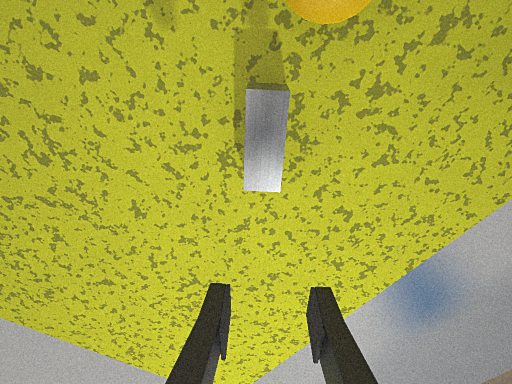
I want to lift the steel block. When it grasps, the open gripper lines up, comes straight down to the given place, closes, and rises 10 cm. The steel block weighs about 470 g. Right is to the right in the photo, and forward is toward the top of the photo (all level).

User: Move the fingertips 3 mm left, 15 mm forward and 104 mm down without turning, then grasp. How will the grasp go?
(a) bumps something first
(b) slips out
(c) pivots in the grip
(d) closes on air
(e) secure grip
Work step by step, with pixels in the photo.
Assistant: Open fingertips: (239, 177) and (287, 178)
Their height above the table: 13 mm
Way in: clear.
The fingers overlap it by 18 mm from their tips.
Width at the pads: 26 mm
Once gripped, the pads press on it head-on.
Weight: about 470 g
Center of mass: (264, 138), 32 mm horizontally from the middle of where it's gripped
The pads can hold that.
Answer: e
